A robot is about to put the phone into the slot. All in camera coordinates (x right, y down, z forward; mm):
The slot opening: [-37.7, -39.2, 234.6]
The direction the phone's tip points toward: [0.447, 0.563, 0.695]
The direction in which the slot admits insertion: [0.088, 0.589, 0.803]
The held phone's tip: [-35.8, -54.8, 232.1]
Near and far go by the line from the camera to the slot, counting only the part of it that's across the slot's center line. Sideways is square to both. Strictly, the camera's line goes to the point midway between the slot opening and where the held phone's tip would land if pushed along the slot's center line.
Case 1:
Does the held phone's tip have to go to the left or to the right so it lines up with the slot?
left
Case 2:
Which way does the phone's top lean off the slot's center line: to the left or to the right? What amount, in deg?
19.9° left
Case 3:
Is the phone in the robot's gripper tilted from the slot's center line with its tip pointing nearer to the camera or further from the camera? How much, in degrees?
8.7° nearer
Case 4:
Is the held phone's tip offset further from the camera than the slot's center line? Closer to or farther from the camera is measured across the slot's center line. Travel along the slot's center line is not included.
yes
